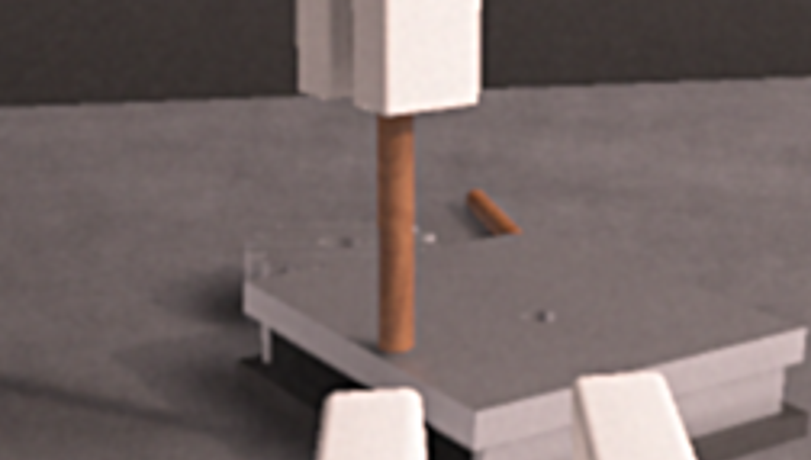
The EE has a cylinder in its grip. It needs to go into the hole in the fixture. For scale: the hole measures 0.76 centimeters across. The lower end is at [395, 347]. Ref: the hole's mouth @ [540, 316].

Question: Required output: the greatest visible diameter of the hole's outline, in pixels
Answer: 34
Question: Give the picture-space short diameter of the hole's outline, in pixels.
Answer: 11
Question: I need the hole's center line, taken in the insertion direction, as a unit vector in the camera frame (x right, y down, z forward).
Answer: [-0.02, 0.93, 0.36]
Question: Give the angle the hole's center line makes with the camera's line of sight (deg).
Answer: 71
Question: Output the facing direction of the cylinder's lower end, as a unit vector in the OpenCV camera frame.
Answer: [-0.02, 0.93, 0.36]
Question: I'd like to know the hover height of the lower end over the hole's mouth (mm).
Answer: 1
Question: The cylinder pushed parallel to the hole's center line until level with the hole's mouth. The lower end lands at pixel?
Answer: [395, 352]
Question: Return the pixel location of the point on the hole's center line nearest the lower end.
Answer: [540, 311]
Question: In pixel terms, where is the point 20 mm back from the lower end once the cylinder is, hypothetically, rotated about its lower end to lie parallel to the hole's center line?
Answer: [395, 255]
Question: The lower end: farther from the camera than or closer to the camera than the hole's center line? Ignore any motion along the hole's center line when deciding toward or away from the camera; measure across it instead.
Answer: closer
